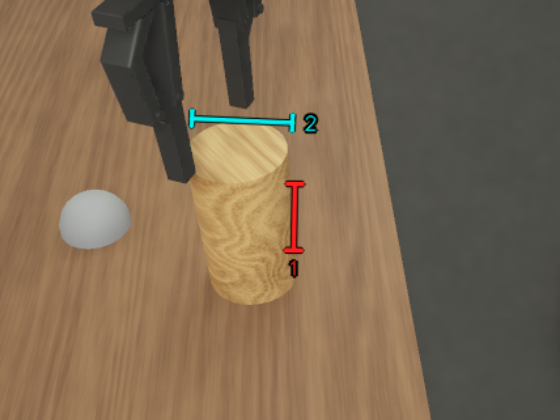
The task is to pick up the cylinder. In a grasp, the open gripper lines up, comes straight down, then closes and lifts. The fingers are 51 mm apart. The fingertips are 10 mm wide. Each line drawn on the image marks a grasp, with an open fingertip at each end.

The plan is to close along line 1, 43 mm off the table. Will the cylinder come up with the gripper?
No.
